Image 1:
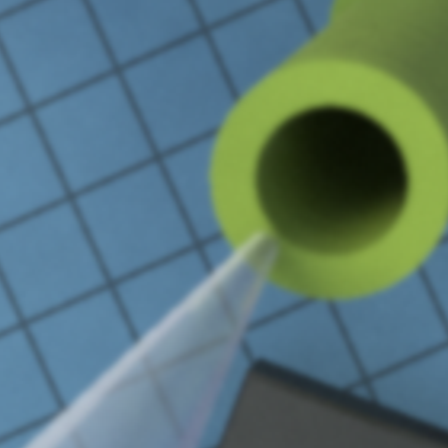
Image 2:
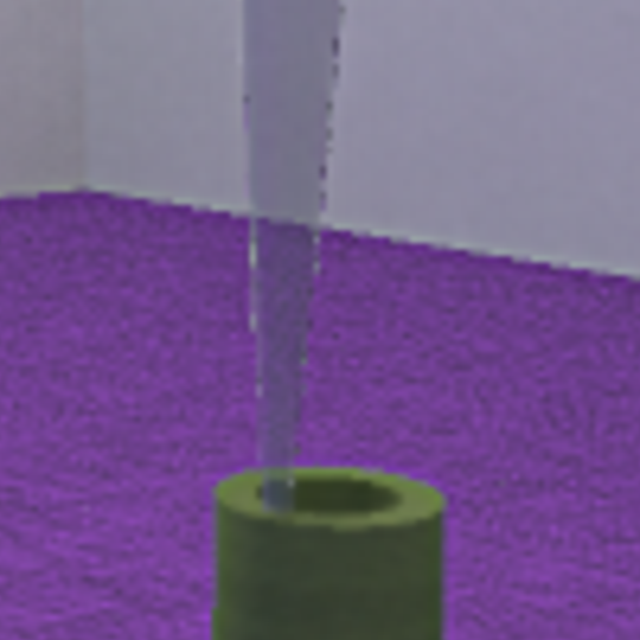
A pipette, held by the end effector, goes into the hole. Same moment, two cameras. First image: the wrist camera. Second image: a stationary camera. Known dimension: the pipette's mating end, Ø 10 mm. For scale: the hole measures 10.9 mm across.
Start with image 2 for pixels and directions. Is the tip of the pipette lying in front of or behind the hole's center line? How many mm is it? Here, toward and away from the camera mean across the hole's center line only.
5 mm in front
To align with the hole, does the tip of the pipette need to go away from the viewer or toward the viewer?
Away
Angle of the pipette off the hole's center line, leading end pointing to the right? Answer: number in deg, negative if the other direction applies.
-1
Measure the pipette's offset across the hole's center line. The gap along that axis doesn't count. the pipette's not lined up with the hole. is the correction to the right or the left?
to the right
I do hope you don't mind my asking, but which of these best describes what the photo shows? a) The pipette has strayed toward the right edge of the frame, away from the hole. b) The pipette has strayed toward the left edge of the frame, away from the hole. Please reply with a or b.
b
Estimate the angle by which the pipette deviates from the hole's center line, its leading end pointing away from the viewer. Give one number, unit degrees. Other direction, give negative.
3
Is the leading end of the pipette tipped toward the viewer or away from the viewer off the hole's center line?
Away
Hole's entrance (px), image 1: (331,180)
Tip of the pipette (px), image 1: (264,246)
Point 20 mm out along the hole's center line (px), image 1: (270,253)
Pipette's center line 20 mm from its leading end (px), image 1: (194,345)
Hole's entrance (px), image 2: (329,495)
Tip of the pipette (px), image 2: (276,509)
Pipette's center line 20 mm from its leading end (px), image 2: (283,245)
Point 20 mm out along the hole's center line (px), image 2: (334,230)
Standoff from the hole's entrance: 0 mm
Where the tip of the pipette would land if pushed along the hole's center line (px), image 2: (276,512)
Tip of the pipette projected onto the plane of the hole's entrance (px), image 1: (264,245)
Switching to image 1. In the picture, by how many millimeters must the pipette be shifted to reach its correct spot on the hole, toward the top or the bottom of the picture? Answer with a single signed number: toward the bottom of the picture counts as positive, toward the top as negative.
-5 mm
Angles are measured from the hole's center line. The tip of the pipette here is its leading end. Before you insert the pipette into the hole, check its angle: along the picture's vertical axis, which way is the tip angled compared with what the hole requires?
Up
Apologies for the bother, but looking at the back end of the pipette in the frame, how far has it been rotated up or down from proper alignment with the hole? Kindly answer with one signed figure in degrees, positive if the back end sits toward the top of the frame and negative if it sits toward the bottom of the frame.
-3°
